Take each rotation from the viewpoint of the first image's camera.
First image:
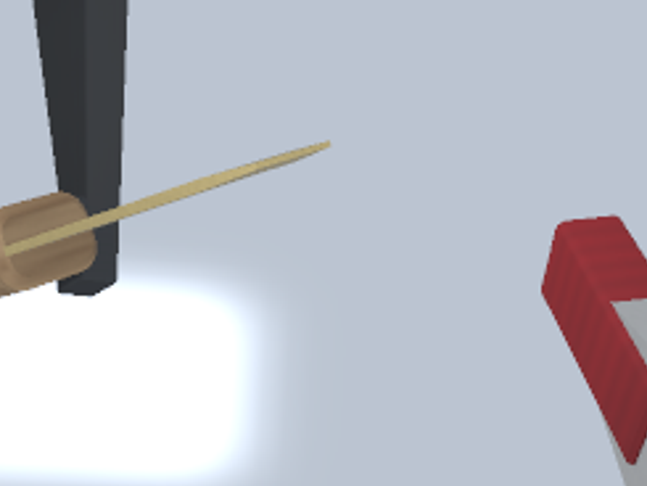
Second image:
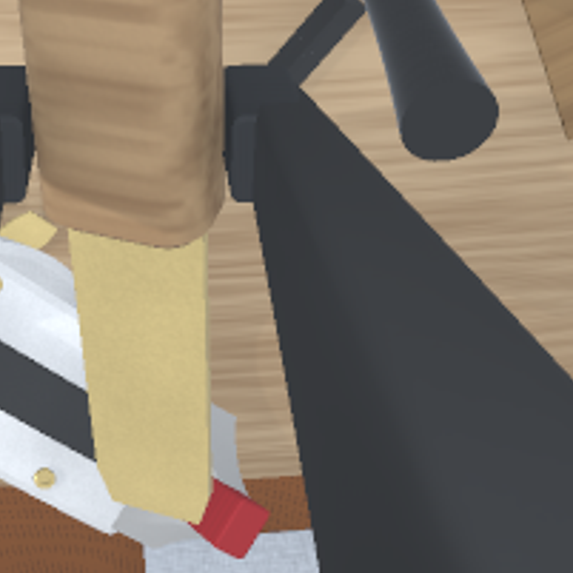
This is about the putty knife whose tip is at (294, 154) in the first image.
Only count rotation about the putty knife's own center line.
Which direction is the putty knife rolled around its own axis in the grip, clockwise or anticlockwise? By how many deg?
Anticlockwise, 23 degrees
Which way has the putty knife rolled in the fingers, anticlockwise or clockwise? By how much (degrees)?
Anticlockwise, 23 degrees
